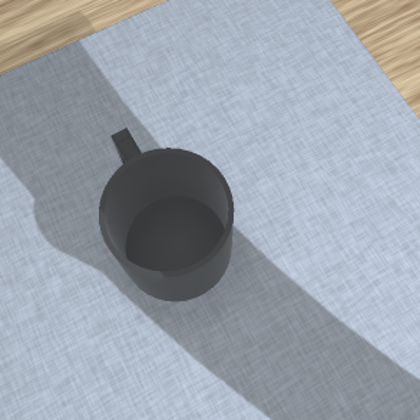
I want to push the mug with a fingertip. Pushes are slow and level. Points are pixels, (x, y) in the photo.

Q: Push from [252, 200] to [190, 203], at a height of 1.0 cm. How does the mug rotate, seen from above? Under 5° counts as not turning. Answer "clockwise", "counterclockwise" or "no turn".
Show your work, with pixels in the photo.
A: In the photo, it goes mostly left.
The center of mass is at [168, 225]. Projected to the push's height, it's at [171, 235].
The push's line passes above the center of mass.
Pushing left, above the center of mass, turns it counterclockwise.
Answer: counterclockwise
